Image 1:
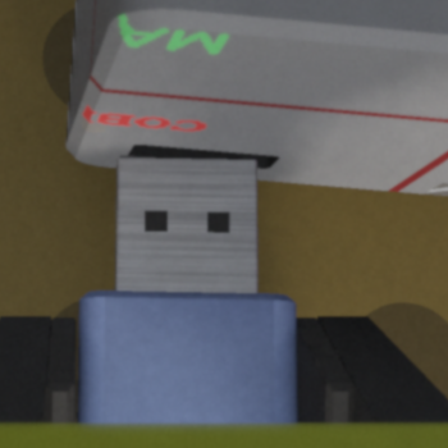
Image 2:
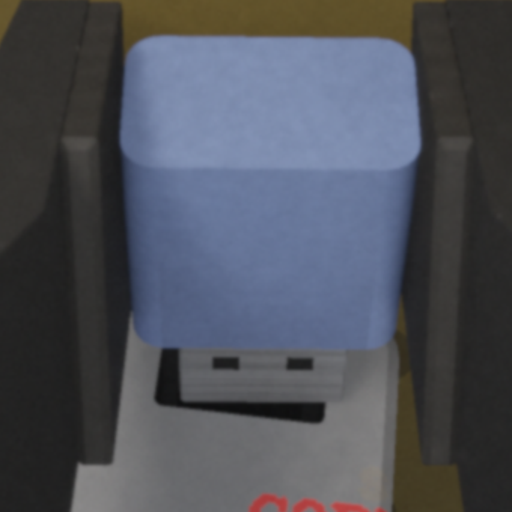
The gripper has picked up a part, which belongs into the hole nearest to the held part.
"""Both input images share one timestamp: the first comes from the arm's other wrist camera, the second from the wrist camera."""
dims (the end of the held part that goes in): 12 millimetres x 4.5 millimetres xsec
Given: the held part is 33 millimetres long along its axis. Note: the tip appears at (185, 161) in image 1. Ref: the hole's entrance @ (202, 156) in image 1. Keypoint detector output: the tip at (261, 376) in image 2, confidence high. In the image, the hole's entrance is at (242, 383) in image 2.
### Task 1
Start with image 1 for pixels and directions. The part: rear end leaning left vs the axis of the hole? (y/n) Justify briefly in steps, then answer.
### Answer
Tip at (185, 161)
20 mm back along its center line: (185, 393)
If it were straight, that would be at (174, 393)
The difference has a component of 10.9 px right
At about 11.92 px/mm, that's 10.9 / 11.92 = 0.9 mm
Its rear end leans asin(0.9 / 20) = 3° that way, so its tip points left
Final answer: No
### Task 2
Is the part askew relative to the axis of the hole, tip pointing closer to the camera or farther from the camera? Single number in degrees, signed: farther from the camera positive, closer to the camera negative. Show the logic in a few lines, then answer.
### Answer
Tip at (185, 161)
20 mm back along its center line: (185, 393)
If it were straight, that would be at (174, 393)
The difference has a component of 0.2 px farther from the camera
At about 0.86 px/mm, that's 0.2 / 0.86 = 0.2 mm
Its rear end leans asin(0.2 / 20) = 1° that way, so its tip points closer to the camera
Final answer: -1
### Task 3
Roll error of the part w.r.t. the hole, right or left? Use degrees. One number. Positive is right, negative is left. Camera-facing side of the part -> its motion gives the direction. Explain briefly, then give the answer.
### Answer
Across its tip, its midline runs from (117, 160) to (254, 162)
Matched to the hole, that would run from (117, 159) to (253, 164)
So it's rolled about 6° left
Final answer: -6
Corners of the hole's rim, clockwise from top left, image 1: (134, 143), (281, 156), (268, 169), (126, 157)
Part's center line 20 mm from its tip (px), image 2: (266, 221)
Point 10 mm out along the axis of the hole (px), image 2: (249, 312)
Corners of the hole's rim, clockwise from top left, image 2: (162, 342), (329, 362), (324, 425), (152, 404)
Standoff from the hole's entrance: 0.4 mm
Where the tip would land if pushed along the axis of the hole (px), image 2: (261, 379)
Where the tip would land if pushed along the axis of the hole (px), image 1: (186, 156)
